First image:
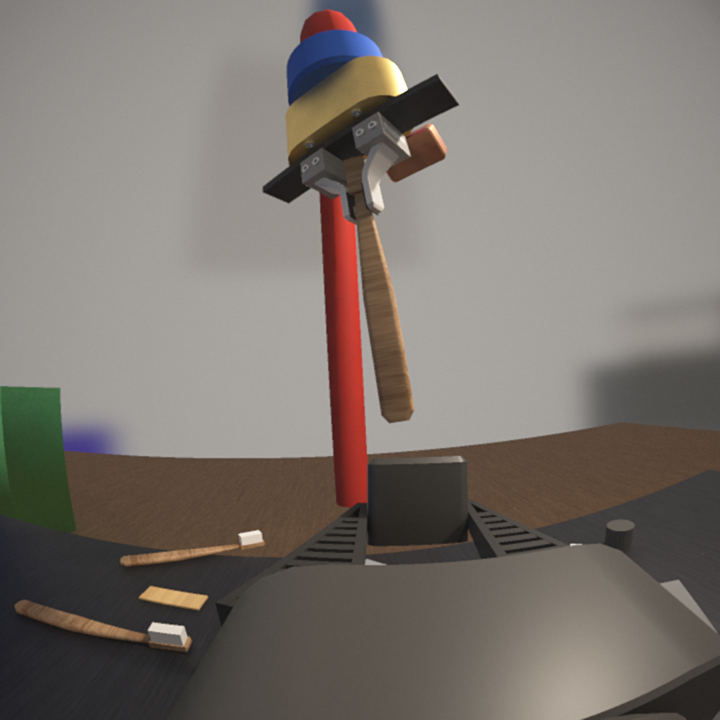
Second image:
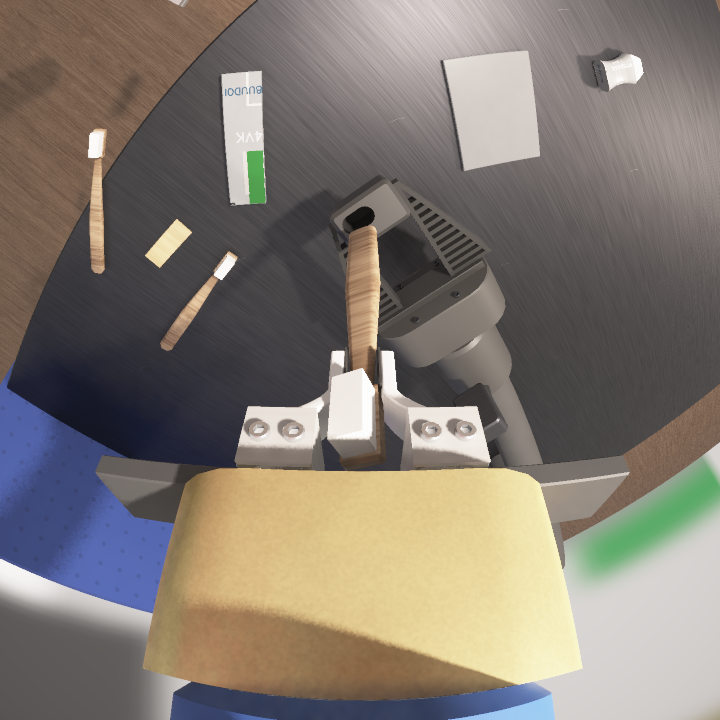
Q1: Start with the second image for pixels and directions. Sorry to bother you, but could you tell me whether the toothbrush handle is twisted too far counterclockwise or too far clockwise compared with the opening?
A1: Clockwise

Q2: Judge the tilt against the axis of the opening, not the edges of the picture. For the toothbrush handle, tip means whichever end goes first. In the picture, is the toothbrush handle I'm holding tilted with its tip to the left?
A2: No

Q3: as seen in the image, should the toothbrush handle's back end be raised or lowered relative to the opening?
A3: it should be raised.

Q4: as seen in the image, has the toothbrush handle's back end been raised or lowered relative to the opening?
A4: it's been lowered.

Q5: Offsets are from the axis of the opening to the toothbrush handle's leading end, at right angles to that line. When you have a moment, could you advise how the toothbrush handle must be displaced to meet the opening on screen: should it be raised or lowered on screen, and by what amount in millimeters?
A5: Raised, 2.7 mm

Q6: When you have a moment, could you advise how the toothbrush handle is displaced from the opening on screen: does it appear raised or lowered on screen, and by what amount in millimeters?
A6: Lowered, 2.7 mm

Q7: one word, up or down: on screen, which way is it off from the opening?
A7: down

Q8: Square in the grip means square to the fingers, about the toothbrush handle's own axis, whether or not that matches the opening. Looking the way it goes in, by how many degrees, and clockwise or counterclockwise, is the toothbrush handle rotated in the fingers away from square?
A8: It's rotated 22.6° counterclockwise away from square.

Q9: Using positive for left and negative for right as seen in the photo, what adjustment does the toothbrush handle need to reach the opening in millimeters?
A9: +1.7 mm

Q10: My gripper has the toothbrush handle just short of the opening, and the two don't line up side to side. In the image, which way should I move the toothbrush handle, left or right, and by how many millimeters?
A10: Left, 1.7 mm

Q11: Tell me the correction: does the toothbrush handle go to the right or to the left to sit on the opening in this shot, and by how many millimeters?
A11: To the left, 1.7 millimeters
